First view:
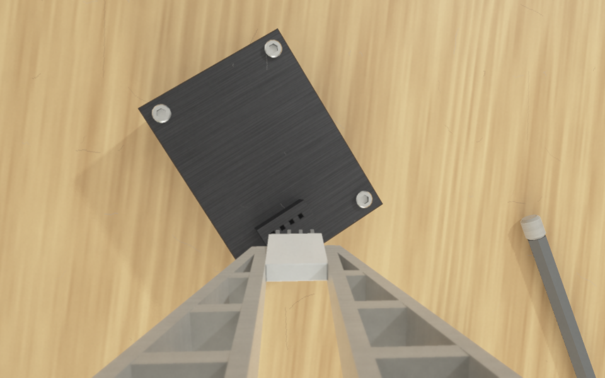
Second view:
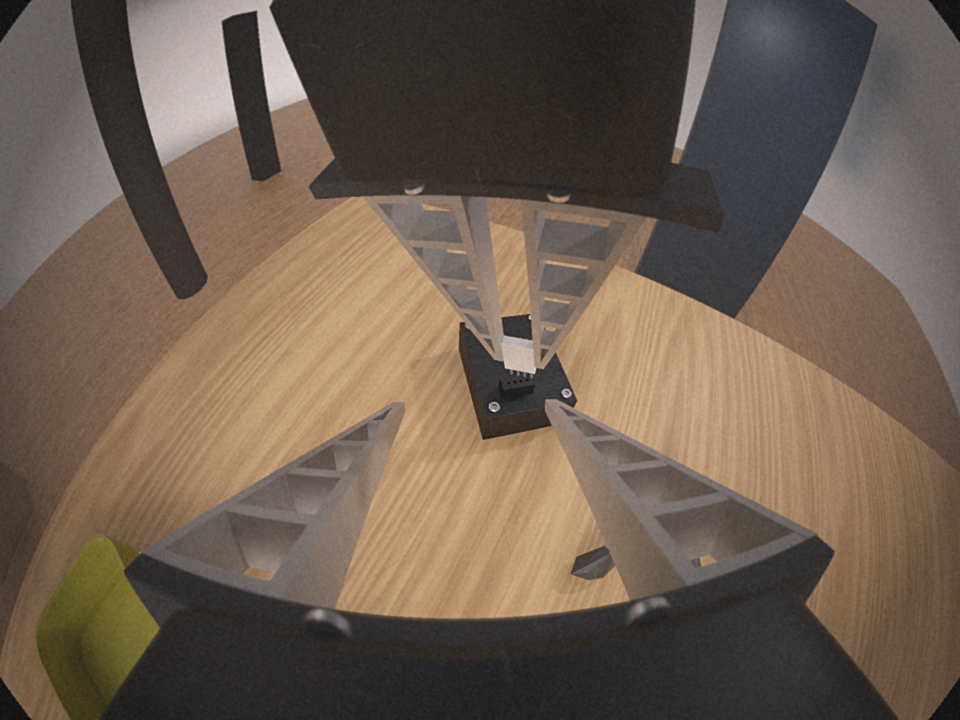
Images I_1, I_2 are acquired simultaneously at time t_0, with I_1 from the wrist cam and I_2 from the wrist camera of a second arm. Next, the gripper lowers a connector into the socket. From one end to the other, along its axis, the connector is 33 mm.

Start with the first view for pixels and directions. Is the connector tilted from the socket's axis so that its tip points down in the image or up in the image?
up

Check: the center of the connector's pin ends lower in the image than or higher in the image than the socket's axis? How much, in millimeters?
lower, 1.4 mm

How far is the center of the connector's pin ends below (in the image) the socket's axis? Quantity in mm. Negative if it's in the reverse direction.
1.4

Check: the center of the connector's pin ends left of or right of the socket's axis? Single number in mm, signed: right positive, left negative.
1.1

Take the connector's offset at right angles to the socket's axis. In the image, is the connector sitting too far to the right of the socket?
Yes

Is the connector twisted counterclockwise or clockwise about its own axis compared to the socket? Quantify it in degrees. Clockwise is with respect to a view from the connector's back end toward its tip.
clockwise, 30 degrees

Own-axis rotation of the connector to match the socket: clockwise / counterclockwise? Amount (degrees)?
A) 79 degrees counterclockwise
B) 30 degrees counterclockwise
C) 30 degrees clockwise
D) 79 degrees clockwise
B
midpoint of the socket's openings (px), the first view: (287, 224)
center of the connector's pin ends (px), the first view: (294, 231)
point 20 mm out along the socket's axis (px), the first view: (298, 230)
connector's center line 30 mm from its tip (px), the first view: (296, 268)
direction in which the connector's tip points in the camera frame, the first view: [-0.03, -0.22, 0.98]
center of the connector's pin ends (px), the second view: (521, 375)
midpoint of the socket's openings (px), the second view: (517, 381)
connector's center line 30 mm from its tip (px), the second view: (518, 345)
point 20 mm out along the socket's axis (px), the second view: (524, 358)
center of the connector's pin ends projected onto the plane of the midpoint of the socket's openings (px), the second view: (519, 383)
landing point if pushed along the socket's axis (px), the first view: (290, 229)

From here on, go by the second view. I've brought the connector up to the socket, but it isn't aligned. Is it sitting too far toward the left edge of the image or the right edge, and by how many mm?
The right edge, 1.1 mm

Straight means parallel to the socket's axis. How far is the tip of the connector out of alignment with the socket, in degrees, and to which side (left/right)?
9 degrees, right

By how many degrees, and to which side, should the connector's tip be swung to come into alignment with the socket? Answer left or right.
9 degrees, left
